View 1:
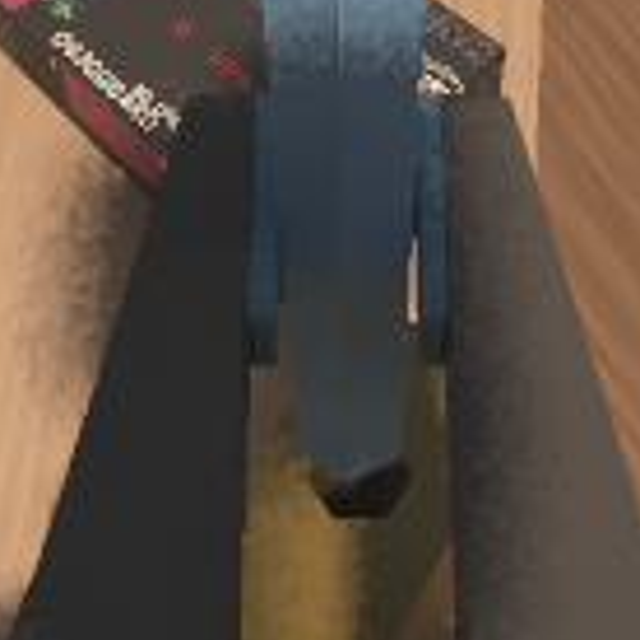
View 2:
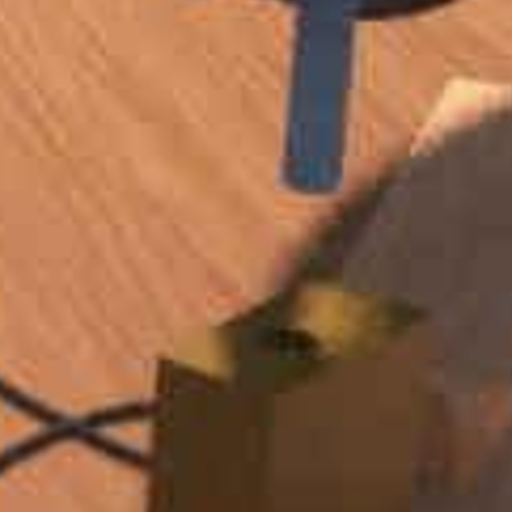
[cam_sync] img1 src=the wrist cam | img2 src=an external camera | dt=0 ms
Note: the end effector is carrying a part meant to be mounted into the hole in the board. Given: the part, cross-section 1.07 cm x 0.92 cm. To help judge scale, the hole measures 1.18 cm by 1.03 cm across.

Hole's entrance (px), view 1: (359, 476)
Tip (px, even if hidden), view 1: (350, 435)
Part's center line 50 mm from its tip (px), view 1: (347, 118)
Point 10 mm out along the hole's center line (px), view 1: (359, 444)
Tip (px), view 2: (310, 184)
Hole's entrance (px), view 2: (288, 341)
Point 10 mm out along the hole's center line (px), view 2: (293, 287)
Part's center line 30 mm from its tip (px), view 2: (326, 19)
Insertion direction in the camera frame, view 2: [0.00, 0.94, 0.35]
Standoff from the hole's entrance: 26.6 mm
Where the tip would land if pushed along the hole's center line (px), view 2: (297, 328)
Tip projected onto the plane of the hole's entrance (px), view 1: (350, 523)
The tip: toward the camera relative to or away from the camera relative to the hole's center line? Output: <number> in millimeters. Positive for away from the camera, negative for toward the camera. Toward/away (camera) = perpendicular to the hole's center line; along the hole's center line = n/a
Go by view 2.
5.7
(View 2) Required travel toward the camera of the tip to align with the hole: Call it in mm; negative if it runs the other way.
5.7
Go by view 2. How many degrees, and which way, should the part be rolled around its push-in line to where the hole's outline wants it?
23.6° clockwise.
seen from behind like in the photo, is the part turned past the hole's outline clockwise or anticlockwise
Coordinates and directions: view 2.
anticlockwise
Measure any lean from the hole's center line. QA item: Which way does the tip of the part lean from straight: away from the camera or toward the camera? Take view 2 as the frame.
The tip leans 2.3° away from the camera.
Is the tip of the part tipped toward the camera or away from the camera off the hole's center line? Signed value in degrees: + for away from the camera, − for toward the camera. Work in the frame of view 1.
-2.3
